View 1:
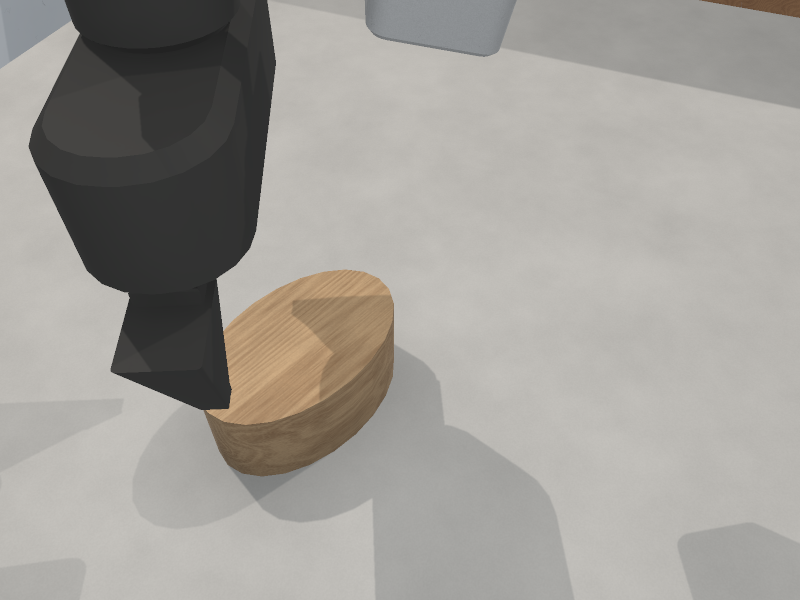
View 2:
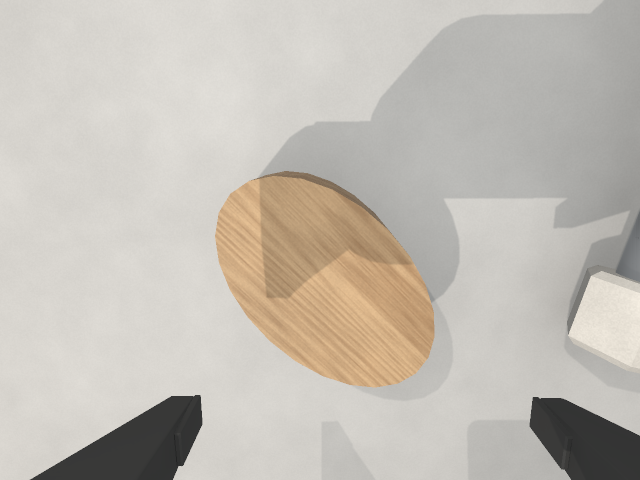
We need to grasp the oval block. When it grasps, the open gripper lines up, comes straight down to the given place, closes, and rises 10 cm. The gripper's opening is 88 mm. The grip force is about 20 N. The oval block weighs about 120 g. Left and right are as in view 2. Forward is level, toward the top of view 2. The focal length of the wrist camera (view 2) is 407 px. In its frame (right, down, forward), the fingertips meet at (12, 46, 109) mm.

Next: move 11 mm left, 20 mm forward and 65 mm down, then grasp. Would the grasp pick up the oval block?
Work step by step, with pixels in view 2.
Open fingertips: (219, 271) and (431, 271)
Their height above the table: 22 mm
Way in: clear.
The fingers overlap it by 20 mm from their tips.
Width at the pads: 74 mm
Once gripped, the pads press on it about 20° from head-on.
Weight: about 120 g
Center of mass: (327, 271), 2 mm horizontally from the middle of where it's gripped
The pads can hold that.
Answer: Yes.

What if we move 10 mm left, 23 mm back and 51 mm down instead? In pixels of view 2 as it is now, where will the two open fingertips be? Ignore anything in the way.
(219, 383) and (438, 384)

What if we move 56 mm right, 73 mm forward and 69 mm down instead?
(383, 139) and (607, 137)

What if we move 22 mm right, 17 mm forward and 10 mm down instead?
(285, 335) and (597, 336)
